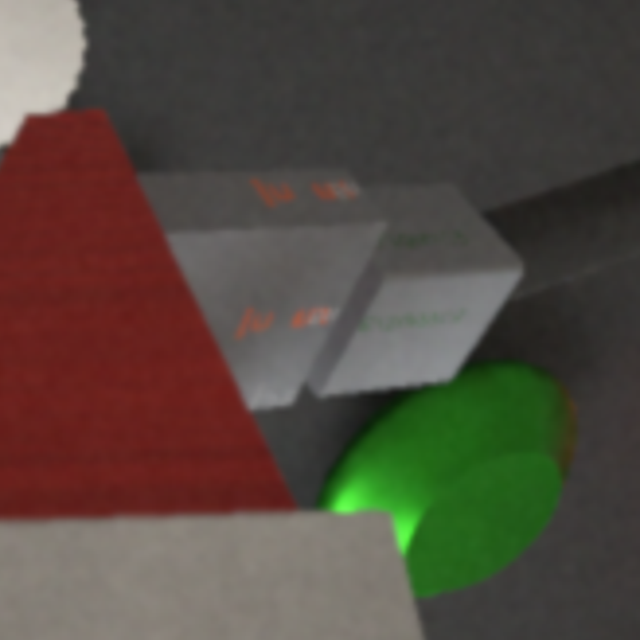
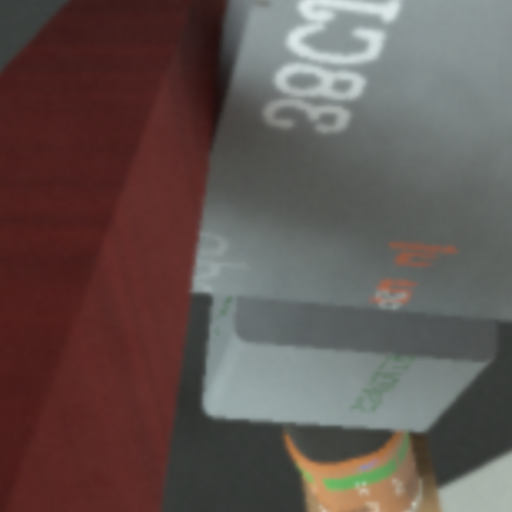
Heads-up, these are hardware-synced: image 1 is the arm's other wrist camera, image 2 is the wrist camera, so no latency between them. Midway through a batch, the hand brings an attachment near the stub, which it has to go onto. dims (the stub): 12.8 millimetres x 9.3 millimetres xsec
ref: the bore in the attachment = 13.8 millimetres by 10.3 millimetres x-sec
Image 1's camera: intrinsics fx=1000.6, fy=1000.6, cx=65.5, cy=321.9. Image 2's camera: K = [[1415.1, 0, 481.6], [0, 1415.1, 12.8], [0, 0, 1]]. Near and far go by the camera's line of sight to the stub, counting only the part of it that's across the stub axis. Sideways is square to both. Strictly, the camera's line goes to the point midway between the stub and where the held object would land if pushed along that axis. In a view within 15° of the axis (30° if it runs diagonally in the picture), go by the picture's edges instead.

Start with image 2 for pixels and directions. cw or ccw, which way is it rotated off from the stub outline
cw
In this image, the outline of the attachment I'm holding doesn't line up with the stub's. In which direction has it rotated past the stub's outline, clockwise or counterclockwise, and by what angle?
Clockwise, 13°.
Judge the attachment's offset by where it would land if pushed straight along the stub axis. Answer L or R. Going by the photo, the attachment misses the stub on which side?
R
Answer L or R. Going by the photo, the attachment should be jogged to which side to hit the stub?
L
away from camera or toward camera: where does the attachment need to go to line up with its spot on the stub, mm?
away from camera, 3.9 mm
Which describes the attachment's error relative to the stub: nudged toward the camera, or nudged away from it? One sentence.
It's nudged toward the camera.
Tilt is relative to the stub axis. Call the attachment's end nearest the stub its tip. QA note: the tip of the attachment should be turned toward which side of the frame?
Right
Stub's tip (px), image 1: (490, 258)
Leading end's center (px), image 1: (449, 282)
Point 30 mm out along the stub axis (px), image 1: (282, 330)
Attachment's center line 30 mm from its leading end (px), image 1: (237, 299)
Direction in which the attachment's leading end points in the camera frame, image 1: [0.93, -0.08, 0.36]
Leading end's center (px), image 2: (323, 332)
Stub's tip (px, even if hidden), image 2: (308, 325)
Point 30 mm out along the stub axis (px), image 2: (264, 210)
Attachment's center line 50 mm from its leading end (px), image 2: (485, 51)
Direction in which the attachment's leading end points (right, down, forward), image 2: [-0.28, 0.51, 0.82]
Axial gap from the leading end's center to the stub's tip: 9.0 mm
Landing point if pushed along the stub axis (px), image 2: (333, 360)
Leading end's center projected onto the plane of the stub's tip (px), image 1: (511, 261)
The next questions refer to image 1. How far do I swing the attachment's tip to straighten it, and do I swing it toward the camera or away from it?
12°, toward the camera
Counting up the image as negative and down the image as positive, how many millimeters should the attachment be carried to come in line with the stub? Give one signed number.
-1.2 mm
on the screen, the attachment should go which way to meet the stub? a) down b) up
b
